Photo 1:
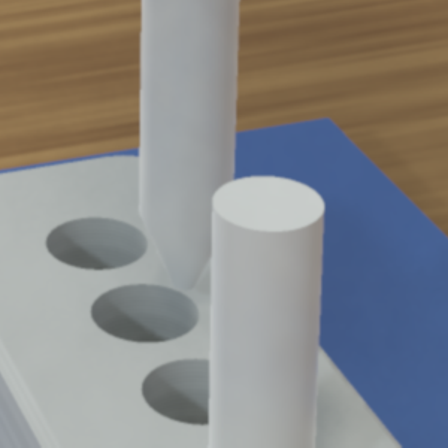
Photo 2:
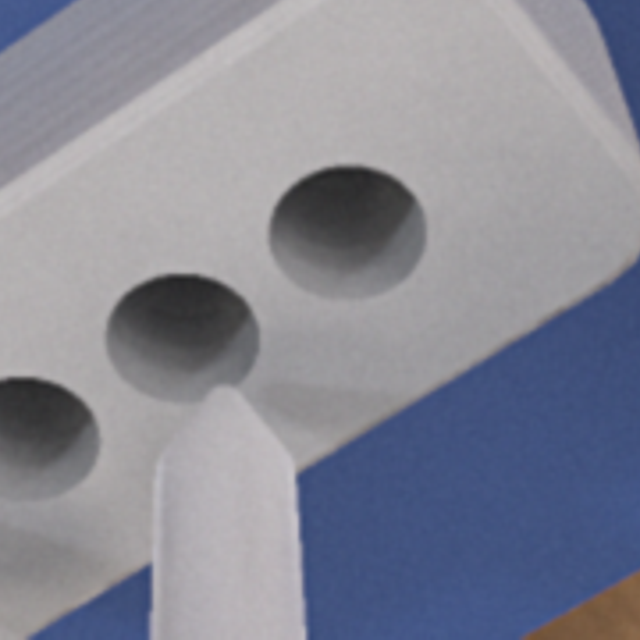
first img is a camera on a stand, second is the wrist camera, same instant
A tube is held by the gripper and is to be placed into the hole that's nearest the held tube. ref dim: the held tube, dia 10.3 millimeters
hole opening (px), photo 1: (144, 312)
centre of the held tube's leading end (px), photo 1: (184, 284)
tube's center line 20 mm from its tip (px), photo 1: (187, 126)
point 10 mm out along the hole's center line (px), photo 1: (145, 235)
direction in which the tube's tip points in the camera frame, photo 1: [0.04, 0.93, 0.36]
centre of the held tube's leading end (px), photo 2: (224, 399)
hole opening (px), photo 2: (182, 339)
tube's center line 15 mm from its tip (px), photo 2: (226, 531)
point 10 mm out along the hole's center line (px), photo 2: (180, 420)
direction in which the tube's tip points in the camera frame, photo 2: [0.02, -0.37, 0.93]
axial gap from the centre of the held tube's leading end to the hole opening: 2.6 mm
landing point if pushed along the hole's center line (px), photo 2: (223, 378)
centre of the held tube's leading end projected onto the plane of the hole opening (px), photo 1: (184, 304)

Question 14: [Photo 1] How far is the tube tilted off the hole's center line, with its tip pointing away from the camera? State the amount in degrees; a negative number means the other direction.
0

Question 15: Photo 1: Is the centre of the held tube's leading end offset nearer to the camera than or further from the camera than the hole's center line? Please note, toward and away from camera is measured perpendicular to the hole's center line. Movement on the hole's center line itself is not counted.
further

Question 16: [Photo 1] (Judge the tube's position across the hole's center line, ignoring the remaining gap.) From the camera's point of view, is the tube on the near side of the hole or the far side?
The far side.

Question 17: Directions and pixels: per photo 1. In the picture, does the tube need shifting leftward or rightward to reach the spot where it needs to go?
It needs shifting leftward.

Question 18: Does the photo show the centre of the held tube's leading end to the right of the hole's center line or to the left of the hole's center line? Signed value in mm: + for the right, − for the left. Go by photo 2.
3.3

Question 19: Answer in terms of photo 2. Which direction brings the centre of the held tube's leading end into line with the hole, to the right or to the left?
left

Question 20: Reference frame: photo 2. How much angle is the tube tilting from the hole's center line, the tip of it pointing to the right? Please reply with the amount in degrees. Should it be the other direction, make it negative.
0
